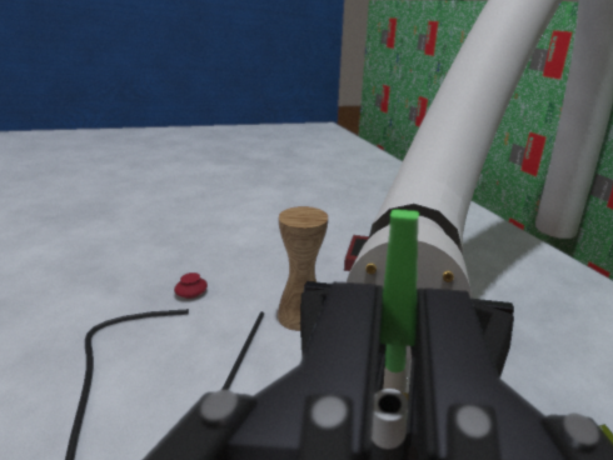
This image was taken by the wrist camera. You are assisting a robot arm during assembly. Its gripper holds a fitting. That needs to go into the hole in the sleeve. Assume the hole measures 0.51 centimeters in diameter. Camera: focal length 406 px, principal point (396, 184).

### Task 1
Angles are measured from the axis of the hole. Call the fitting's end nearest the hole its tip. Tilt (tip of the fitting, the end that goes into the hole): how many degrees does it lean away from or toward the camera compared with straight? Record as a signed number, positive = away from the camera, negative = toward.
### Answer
-5°
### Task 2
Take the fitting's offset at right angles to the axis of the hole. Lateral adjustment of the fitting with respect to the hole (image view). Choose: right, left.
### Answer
Left
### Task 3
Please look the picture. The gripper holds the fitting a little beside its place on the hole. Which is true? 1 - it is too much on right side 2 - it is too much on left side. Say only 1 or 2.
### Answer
1
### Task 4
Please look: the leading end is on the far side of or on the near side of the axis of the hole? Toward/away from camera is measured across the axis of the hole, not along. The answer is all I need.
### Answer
far side
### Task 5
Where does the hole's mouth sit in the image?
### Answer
(389, 403)
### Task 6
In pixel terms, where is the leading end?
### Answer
(395, 366)
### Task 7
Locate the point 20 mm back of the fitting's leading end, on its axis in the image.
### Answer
(400, 284)
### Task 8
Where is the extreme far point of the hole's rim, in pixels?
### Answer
(390, 394)
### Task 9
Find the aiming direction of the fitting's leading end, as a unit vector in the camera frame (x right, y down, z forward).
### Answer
[-0.05, 0.97, 0.25]
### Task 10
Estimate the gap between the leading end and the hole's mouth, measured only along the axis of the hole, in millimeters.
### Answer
9.4
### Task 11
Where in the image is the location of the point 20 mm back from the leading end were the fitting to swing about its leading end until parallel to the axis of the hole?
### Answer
(400, 289)
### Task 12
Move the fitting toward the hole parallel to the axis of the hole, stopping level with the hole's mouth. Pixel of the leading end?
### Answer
(393, 398)
